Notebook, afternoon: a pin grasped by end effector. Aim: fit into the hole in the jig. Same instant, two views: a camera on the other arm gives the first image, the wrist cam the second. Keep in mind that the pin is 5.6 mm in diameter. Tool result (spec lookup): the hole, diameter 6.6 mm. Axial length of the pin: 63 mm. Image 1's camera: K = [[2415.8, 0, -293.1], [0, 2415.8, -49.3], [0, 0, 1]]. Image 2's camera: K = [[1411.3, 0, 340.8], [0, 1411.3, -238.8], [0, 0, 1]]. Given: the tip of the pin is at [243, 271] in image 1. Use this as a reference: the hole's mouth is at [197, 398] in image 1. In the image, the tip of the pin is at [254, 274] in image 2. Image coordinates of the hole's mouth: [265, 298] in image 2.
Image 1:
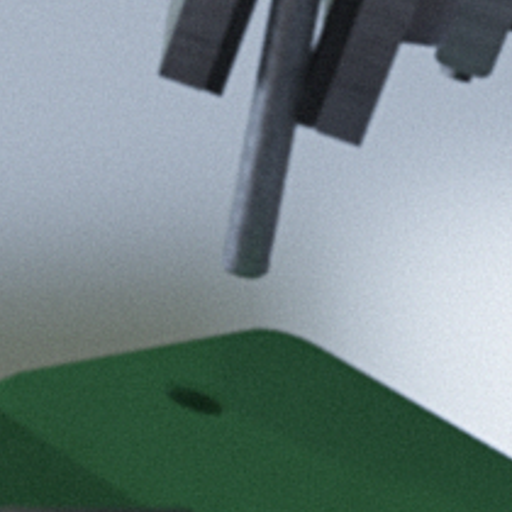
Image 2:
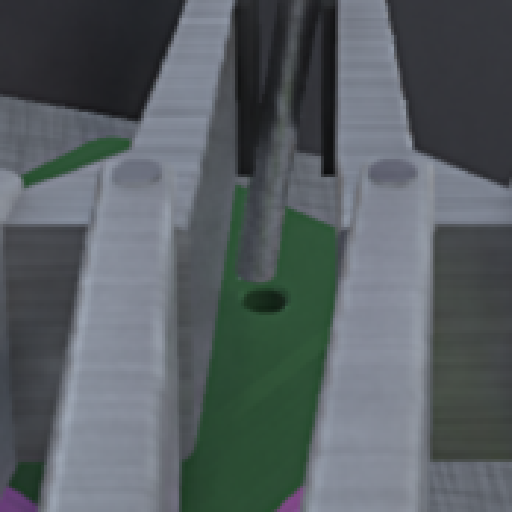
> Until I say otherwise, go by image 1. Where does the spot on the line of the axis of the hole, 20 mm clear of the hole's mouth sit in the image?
[246, 237]

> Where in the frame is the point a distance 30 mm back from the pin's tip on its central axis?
[290, 26]

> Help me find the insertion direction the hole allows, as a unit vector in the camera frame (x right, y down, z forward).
[-0.22, 0.94, 0.26]

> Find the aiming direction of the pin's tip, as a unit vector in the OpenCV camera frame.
[-0.12, 0.96, 0.25]

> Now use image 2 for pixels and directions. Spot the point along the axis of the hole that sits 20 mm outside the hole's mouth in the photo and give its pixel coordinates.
[272, 173]

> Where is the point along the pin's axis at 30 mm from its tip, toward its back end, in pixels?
[287, 72]

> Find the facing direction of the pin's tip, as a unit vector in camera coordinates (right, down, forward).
[-0.16, 0.97, 0.19]

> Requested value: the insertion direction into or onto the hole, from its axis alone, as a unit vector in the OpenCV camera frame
[-0.06, 0.98, 0.20]

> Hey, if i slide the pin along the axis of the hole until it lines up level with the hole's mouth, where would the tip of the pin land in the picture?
[249, 349]

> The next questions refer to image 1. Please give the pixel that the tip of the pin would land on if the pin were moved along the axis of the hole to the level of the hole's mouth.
[216, 360]

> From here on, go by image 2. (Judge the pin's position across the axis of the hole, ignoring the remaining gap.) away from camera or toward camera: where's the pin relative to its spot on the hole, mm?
toward camera, 12.7 mm

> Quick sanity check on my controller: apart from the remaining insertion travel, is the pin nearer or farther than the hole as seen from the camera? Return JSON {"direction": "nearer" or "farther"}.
{"direction": "nearer"}

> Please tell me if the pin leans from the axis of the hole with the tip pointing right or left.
Left

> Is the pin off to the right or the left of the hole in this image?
The left

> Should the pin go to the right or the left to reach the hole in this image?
The right
